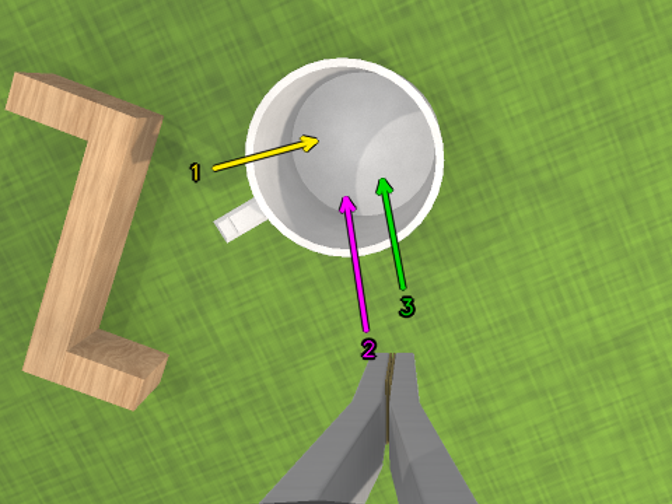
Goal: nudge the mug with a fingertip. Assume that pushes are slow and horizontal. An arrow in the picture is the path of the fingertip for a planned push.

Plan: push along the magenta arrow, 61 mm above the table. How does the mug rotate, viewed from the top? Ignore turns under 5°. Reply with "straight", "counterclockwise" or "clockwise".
straight
